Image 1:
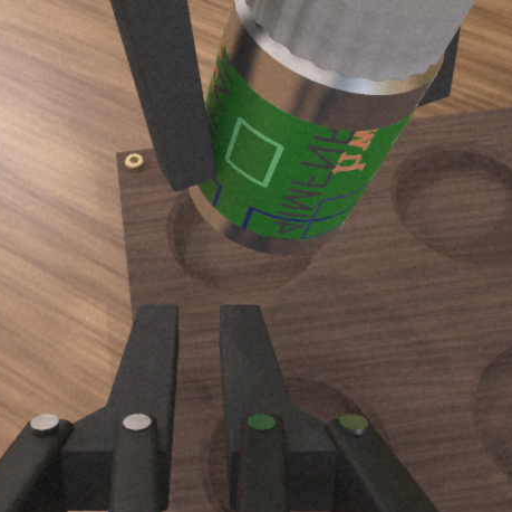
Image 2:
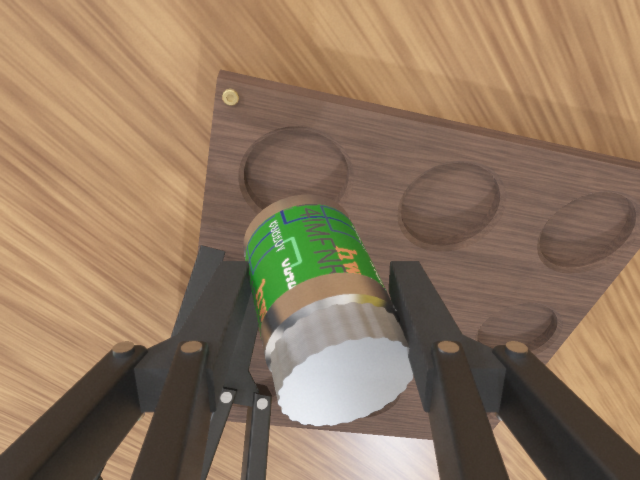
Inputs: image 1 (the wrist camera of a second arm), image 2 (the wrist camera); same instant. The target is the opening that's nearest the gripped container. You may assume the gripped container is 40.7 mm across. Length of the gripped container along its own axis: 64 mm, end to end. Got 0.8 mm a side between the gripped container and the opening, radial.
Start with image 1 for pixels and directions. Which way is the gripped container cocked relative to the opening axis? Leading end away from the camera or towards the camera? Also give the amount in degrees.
towards, 4 degrees
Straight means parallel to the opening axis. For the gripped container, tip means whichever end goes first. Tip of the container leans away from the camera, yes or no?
No
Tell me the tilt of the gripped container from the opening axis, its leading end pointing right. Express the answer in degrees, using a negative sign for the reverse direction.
-11
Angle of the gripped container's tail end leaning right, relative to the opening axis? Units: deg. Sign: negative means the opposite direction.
11
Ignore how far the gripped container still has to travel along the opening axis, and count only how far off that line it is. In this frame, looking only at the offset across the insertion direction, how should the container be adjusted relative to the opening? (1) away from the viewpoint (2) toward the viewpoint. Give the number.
1
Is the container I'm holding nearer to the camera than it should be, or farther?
It's nearer than it should be.
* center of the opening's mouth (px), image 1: (246,226)
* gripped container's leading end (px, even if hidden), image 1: (266,191)
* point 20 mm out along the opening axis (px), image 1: (249,182)
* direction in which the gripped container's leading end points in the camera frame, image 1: [-0.19, 0.54, 0.82]
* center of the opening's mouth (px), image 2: (296,180)
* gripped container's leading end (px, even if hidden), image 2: (297,237)
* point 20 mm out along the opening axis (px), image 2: (297,208)
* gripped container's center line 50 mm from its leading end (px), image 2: (334,344)
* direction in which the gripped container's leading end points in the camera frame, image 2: [-0.25, -0.62, 0.74]
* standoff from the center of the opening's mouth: 26 mm
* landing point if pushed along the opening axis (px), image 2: (297,199)
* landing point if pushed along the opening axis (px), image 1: (258,250)
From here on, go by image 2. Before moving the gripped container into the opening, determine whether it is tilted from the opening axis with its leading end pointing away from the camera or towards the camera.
towards
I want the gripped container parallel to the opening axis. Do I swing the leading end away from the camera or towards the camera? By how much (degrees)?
away, 2 degrees
